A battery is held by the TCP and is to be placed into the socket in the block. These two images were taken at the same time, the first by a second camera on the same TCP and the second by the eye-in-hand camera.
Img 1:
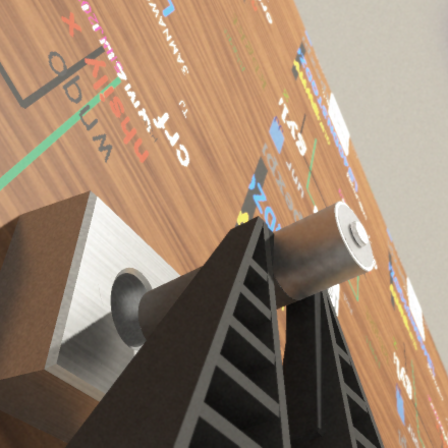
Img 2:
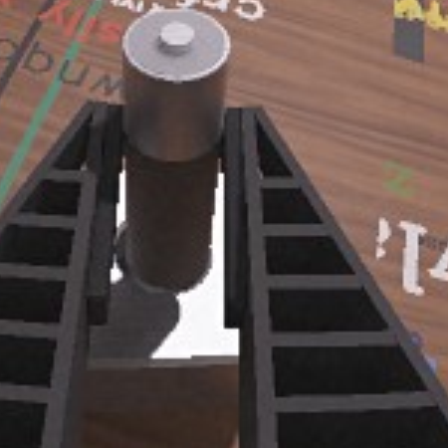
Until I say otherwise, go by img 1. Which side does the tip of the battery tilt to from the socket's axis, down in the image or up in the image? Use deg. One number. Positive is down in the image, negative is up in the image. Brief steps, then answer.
Tip at x=159, y=322
50 mm back along its center line: x=356, y=235
If it were straight, that would be at x=375, y=267
The difference has a component of 36.5 px up in the image
At about 5.3 px/mm, that's 36.5 / 5.3 = 6.9 mm
Its rear end leans asin(6.9 / 50) = 8° that way, so its tip points down in the image
So: 8

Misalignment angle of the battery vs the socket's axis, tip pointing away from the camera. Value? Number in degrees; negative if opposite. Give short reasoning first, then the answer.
If it were straight, the battery would be seen about 59° from end-on
It's seen about 52° from end-on
Its rear end leans 59 - 52 = 7° closer to the camera, so its tip points farther from the camera
So: 7

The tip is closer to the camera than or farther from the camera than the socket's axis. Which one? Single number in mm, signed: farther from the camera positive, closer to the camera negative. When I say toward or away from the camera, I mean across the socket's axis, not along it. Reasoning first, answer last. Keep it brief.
Img 1: tip at x=159, y=322, socket at x=135, y=308
Img 2: tip at x=168, y=255, socket at x=162, y=251
Let g be the gap along the axis, d the offset away from img 1's camera, and s the offset downward in img 1
s ≈ 4.3 mm
In img 1 it looks 4.4 mm out along the axis: 0.84 g + 0.55 d - 0.01 s = 4.4
In img 2 it looks 1.3 mm across the axis (right is positive): 0.53 d + 0.85 s = 1.3
Solving: g = 8.2 mm, d = -4.4 mm
So: -4.4
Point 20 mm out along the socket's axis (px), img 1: x=210, y=288
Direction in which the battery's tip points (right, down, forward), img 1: [-0.81, 0.45, 0.37]
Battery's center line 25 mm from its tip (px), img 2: x=172, y=164
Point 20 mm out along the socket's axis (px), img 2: x=185, y=188
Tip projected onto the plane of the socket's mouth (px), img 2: x=159, y=279
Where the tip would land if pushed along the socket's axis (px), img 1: x=128, y=329
